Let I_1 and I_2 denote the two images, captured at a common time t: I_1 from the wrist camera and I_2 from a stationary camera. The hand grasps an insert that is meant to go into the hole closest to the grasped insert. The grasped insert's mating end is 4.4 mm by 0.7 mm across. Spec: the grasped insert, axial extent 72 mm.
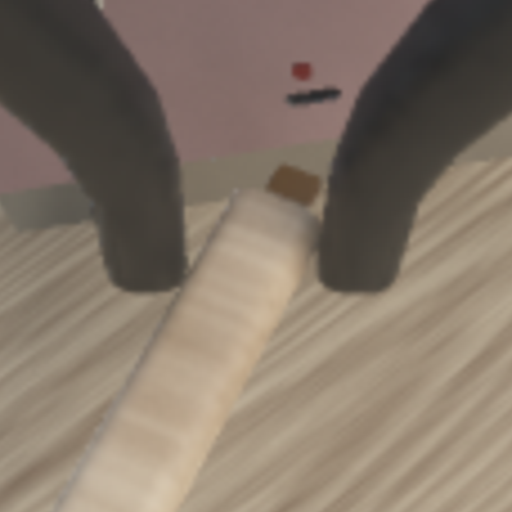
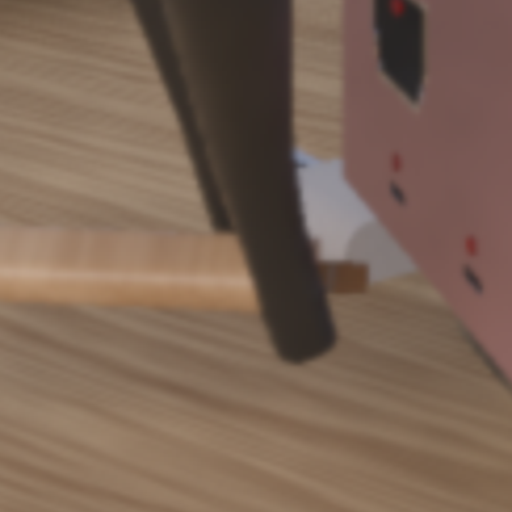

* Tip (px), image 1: [301, 172]
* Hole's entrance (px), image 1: [313, 97]
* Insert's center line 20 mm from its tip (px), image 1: [200, 354]
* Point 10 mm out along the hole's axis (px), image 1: [307, 175]
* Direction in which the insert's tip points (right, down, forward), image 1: [0.43, -0.77, 0.46]
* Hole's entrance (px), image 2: [472, 279]
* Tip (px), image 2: [368, 278]
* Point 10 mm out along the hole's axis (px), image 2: [376, 290]
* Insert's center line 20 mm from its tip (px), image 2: [169, 269]
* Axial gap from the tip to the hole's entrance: 10.8 mm
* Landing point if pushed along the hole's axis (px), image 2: [472, 266]
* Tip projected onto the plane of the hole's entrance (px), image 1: [308, 86]
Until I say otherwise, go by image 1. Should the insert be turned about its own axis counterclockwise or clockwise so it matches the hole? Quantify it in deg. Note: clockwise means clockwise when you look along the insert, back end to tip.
Hard to tell from this view: somewhere between 15° counterclockwise and 45° counterclockwise. I'd look again from closer, or from another side.
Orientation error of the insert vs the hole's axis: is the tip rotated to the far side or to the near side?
Near side
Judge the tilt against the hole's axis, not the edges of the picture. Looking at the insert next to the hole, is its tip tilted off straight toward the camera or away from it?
Its tip is tilted off toward the camera.
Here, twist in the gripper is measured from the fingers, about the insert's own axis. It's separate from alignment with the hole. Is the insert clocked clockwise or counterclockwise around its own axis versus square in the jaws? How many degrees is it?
Unclear from this view: somewhere between 10° clockwise and 20° counterclockwise. A closer look or another angle would help.
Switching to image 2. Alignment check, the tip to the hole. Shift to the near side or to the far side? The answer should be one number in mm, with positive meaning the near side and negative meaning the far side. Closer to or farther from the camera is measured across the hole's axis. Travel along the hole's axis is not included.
-0.5
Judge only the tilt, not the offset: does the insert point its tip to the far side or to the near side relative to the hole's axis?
Near side
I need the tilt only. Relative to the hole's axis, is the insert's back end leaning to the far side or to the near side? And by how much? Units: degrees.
20° to the far side
